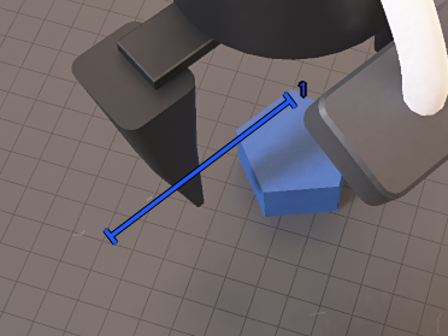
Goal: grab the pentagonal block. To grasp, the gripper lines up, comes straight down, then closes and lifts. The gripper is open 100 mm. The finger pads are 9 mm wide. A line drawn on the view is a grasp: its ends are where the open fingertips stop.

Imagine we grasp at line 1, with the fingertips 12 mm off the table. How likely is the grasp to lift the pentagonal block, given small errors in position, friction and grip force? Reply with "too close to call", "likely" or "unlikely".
unlikely
